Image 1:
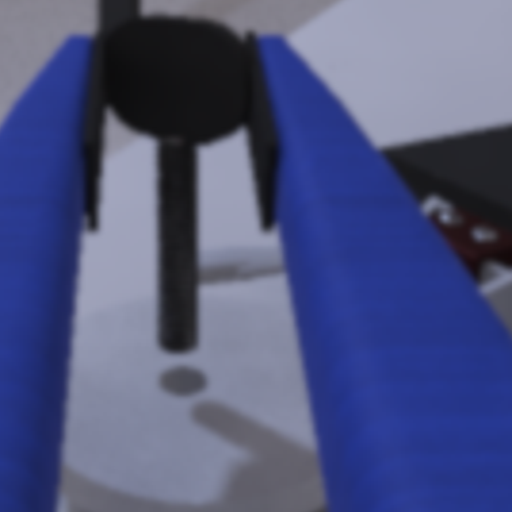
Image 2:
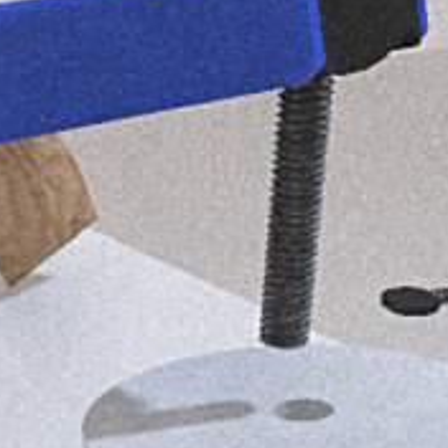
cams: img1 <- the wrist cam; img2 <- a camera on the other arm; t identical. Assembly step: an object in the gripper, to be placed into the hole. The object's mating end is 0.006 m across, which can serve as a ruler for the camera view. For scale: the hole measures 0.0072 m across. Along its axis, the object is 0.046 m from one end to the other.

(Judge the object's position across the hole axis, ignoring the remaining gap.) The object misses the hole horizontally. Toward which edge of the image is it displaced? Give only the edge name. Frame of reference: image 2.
left

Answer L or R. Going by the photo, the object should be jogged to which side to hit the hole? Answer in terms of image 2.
R

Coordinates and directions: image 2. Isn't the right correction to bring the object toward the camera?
Yes

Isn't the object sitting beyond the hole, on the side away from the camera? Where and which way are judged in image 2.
Yes

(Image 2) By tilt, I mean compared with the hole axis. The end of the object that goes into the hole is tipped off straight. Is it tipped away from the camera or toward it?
away

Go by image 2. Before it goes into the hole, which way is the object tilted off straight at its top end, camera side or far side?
Camera side

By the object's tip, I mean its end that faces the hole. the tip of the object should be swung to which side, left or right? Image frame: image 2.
right
